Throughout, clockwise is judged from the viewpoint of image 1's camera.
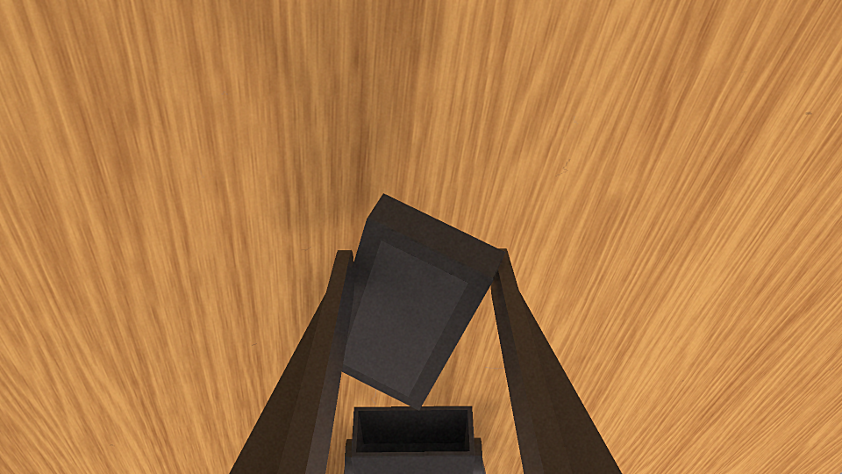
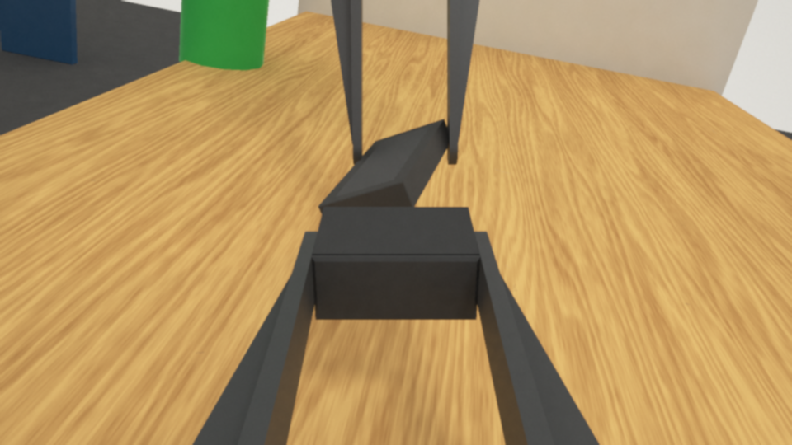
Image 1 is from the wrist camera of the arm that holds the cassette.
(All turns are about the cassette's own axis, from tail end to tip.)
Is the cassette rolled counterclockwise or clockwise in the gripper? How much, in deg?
23° clockwise

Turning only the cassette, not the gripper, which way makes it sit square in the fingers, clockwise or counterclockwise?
counterclockwise
